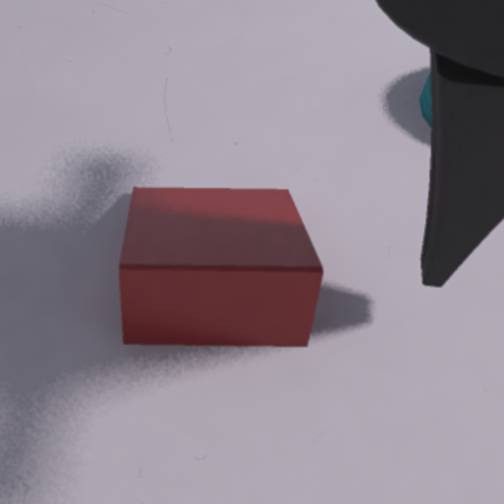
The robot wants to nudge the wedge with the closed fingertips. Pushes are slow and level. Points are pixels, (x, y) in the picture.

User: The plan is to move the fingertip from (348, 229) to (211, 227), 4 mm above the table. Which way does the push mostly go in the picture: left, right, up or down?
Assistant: left

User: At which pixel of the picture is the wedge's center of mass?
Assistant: (214, 260)

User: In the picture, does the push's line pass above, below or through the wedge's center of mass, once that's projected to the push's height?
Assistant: Above it

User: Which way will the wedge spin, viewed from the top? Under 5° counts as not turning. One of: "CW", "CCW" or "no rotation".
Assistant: CCW
